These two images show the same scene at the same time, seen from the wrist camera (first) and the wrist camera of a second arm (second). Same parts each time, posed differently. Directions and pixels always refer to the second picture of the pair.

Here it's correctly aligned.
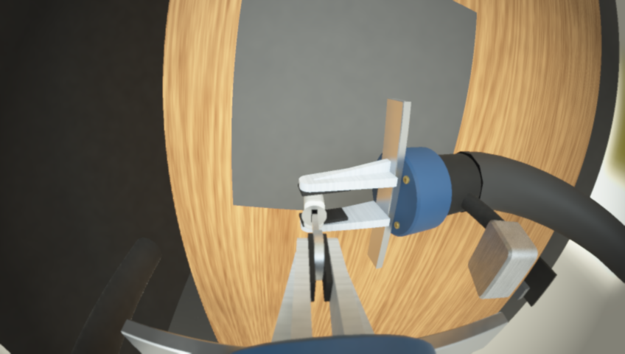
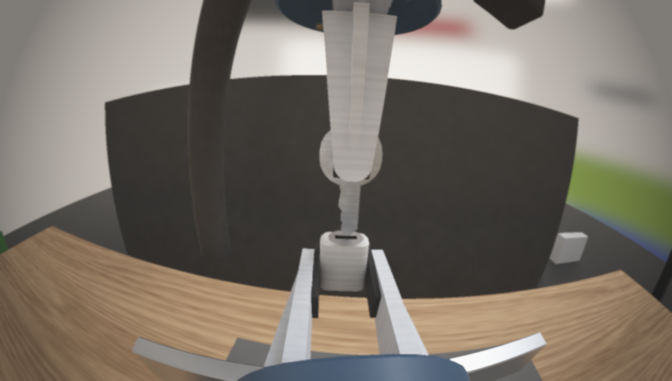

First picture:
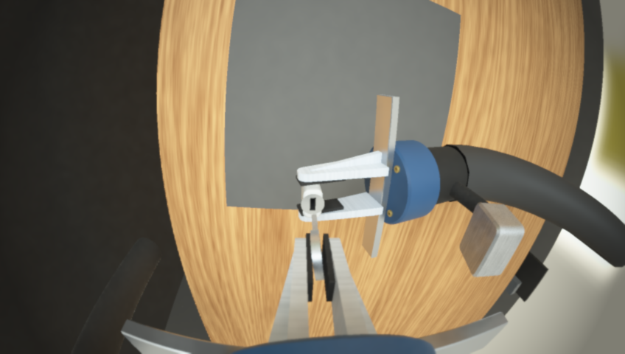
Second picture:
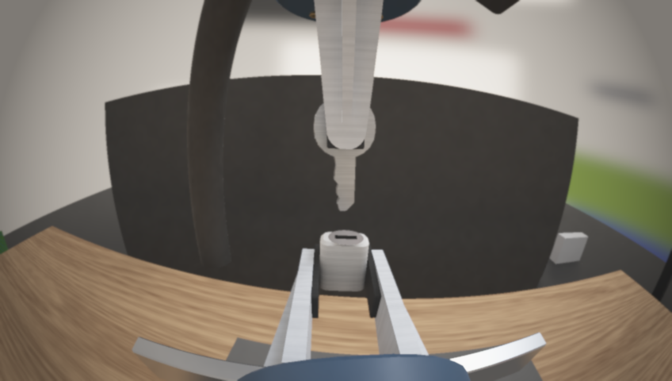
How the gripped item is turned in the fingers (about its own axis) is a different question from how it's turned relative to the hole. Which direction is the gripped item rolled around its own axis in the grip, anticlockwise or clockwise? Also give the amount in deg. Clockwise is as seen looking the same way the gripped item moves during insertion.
Anticlockwise, 9°
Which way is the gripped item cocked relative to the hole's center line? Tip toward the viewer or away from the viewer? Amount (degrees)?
Toward, 3°
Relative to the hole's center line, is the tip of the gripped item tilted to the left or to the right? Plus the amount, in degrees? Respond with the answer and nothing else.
Right, 2°
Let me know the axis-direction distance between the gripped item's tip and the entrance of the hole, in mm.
11.4 mm

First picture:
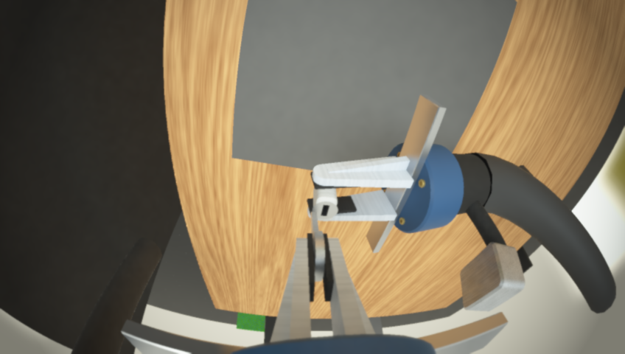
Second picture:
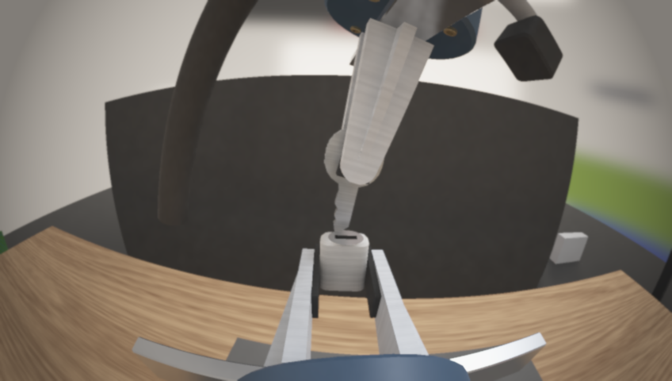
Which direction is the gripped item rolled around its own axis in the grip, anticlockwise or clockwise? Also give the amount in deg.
Clockwise, 2°
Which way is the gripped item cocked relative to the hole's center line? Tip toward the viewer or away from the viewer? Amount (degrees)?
Away, 1°
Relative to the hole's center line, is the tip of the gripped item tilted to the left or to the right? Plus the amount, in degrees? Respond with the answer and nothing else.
Left, 10°
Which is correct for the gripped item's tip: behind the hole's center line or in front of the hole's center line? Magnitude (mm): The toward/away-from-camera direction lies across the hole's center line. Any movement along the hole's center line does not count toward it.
Behind, 5.9 mm
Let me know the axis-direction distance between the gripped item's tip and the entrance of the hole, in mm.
0.4 mm

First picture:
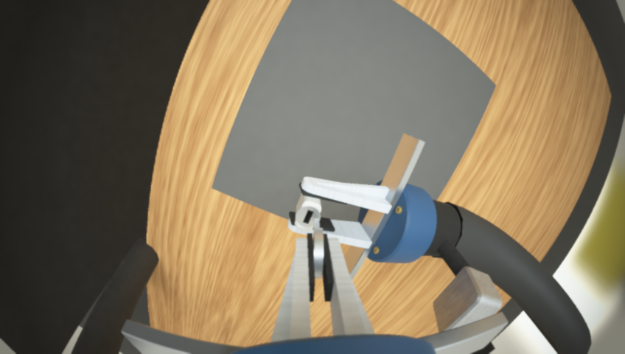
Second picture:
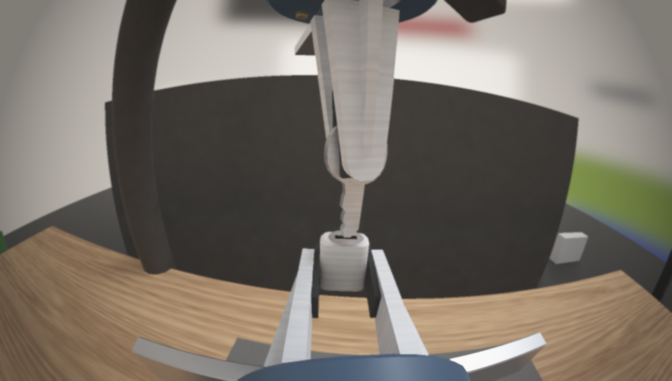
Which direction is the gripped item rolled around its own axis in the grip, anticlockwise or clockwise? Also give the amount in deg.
0°
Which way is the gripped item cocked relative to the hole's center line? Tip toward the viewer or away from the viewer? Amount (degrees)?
Toward, 3°
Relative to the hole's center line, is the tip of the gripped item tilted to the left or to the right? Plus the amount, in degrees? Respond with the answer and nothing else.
Left, 4°
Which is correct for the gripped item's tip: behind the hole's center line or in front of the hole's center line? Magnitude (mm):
In front, 4.9 mm
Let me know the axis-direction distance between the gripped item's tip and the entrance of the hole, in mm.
2.8 mm
